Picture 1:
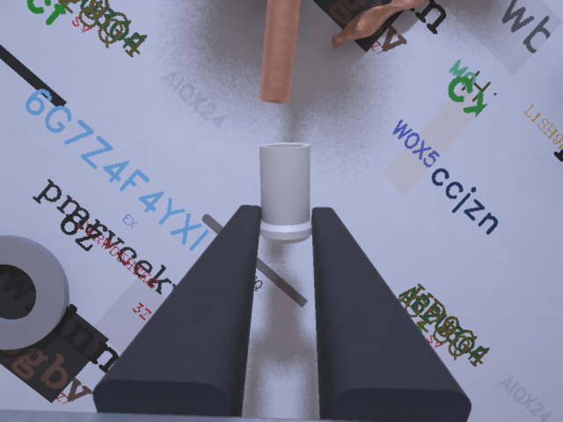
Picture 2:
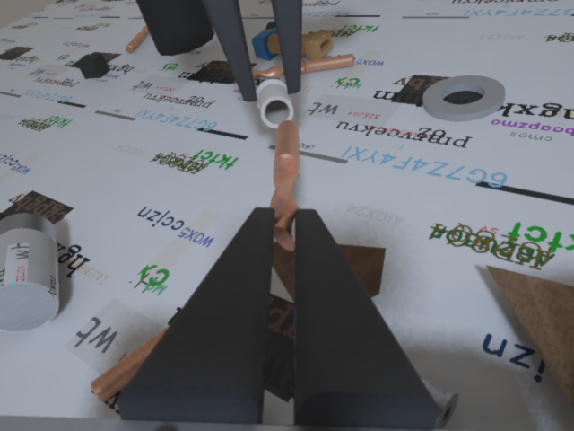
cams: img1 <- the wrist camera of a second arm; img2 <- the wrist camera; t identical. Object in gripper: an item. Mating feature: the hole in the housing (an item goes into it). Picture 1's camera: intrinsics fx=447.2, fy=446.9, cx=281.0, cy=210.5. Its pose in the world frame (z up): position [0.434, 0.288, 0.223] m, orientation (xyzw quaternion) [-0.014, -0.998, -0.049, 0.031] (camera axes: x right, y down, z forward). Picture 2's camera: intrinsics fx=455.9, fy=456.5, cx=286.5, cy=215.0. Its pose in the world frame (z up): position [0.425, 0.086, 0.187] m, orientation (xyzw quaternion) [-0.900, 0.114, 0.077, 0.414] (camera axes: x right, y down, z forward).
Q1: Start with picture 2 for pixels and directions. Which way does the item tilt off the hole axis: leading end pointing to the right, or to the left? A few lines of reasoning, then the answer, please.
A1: Leading end at (287, 129)
50 mm back along its center line: (286, 179)
If it were straight, that would be at (302, 177)
The difference has a component of 16.0 px to the left
At about 2.77 px/mm, that's 16.0 / 2.77 = 5.8 mm
Its back end leans asin(5.8 / 50) = 7° that way, so its leading end points to the right
Answer: Right
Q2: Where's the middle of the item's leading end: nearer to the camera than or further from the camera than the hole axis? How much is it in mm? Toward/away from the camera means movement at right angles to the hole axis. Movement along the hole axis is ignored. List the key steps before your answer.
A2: Picture 2: leading end at (287, 129), hole at (277, 112)
Picture 1: leading end at (274, 102), hole at (284, 145)
Let g be the gap along the axis, d the offset away from picture 2's camera, and s the offset to the right in picture 2
s ≈ 2.6 mm
In picture 2 it looks 8.6 mm out along the axis: 0.31 g + 0.95 d - 0.02 s = 8.6
In picture 1 it looks 13.1 mm out along the axis: 0.99 g + 0.12 d - 0.01 s = 13.1
Solving: g = 12.7 mm, d = 5.0 mm
Answer: 5.0 mm further
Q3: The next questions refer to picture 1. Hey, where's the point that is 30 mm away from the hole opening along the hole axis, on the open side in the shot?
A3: (283, 40)
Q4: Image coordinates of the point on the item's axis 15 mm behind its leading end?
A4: (279, 51)
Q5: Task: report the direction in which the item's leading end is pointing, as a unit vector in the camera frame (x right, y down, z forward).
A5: [-0.10, 0.96, 0.27]
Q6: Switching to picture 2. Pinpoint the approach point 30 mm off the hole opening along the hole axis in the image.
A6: (283, 134)
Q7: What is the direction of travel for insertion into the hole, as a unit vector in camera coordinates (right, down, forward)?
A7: [-0.10, -0.50, 0.86]
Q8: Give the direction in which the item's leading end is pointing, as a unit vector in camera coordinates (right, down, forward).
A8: [0.01, -0.52, 0.86]
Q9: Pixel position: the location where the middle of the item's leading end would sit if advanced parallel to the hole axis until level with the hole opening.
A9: (285, 120)
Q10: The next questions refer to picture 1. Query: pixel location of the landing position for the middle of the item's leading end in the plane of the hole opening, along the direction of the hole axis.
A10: (275, 143)
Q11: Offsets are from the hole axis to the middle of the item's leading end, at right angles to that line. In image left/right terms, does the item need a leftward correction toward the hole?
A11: No
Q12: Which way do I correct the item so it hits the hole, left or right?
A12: right
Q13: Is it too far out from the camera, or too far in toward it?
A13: Too far out from the camera, 4.8 mm.
